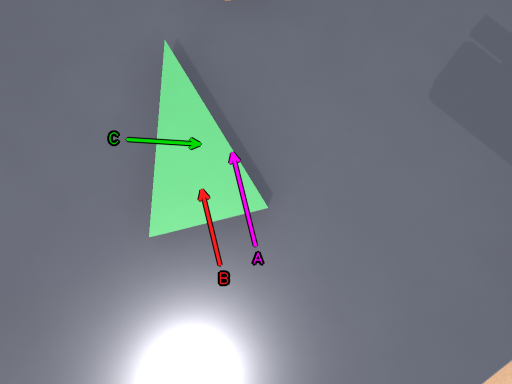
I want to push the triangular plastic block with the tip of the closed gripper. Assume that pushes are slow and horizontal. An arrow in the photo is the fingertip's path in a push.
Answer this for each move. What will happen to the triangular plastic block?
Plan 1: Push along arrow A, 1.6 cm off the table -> It slides, and turns counterclockwise by about 35° (seen from above).
